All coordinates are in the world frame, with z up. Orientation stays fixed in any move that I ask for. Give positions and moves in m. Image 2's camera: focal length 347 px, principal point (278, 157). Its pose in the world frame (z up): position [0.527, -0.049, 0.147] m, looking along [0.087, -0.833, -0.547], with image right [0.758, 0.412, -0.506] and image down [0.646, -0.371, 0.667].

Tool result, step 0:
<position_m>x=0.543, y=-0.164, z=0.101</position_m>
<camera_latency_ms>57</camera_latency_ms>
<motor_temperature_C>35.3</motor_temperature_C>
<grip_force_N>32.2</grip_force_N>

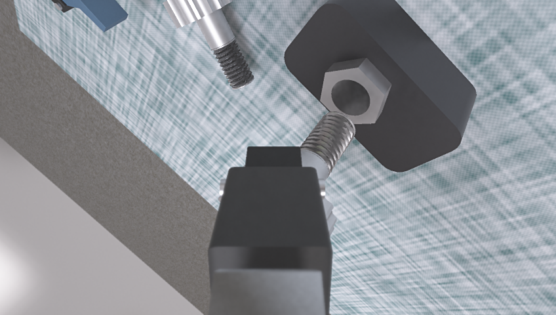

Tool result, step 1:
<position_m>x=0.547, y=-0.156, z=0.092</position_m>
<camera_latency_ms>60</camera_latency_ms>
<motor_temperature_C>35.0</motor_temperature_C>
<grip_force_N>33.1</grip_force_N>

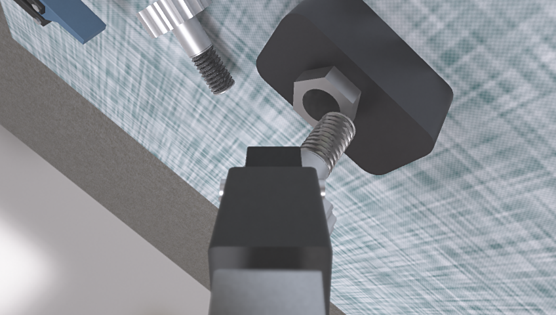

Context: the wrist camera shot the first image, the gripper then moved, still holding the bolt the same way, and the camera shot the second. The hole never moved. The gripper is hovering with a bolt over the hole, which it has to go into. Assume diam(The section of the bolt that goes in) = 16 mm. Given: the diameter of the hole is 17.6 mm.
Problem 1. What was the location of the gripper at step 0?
x=0.543, y=-0.164, z=0.101
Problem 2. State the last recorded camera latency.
60 ms
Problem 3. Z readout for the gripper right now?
0.092 m
